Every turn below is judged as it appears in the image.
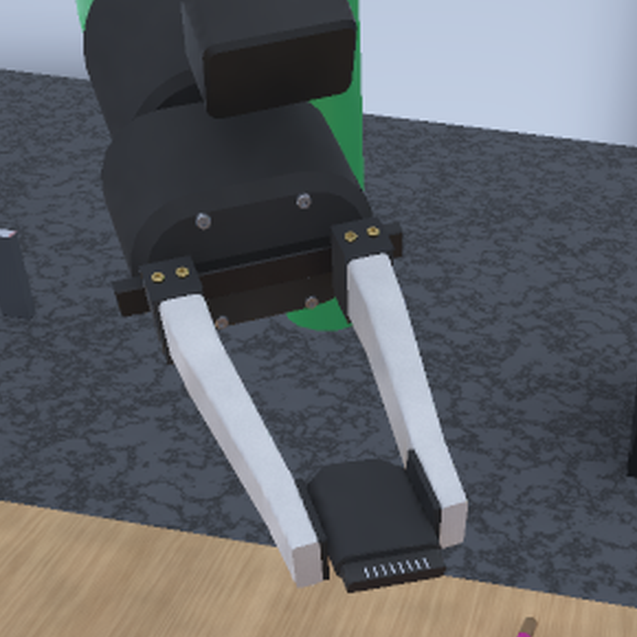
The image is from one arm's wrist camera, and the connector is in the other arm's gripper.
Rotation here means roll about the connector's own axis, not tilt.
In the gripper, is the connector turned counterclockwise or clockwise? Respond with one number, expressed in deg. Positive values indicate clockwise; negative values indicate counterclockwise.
+10.0
